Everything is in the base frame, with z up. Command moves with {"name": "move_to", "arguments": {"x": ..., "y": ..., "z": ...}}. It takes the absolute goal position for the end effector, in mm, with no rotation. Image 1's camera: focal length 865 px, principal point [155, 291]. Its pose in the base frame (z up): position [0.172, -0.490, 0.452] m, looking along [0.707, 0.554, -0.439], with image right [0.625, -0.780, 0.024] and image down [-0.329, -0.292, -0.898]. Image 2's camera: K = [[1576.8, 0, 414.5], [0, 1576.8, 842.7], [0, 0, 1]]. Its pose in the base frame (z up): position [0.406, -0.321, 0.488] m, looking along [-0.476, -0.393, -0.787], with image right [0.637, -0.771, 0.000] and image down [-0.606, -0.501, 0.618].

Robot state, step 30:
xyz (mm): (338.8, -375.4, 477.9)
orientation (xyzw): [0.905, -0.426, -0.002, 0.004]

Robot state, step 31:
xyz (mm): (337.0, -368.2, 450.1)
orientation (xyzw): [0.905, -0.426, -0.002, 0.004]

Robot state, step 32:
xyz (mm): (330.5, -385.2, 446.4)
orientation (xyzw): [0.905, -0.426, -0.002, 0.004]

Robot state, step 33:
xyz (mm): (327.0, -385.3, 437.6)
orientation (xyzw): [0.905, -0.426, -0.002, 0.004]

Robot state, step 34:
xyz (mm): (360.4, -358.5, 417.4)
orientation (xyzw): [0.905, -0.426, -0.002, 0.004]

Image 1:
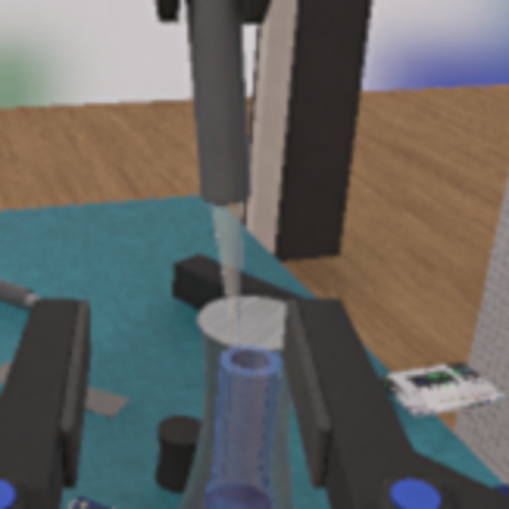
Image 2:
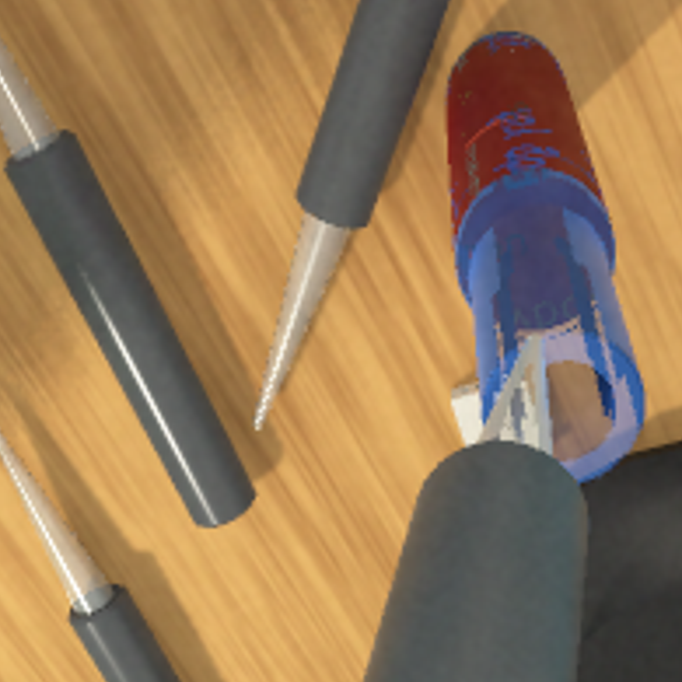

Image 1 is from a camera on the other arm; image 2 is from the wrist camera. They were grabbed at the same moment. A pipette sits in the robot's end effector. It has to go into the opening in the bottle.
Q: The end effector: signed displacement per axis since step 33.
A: (33.4, 26.8, -20.2)
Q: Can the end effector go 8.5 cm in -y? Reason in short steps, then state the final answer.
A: Now at (360.4, -358.5, 417.4)
Move by (0.0, -85.0, 0.0)
x: 360.4 + 0.0 = 360.4
y: -358.5 - 85.0 = -443.5
z: 417.4 + 0.0 = 417.4
Answer: {"name": "move_to", "arguments": {"x": 360.4, "y": -443.5, "z": 417.4}}
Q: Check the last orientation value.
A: [0.905, -0.426, -0.002, 0.004]
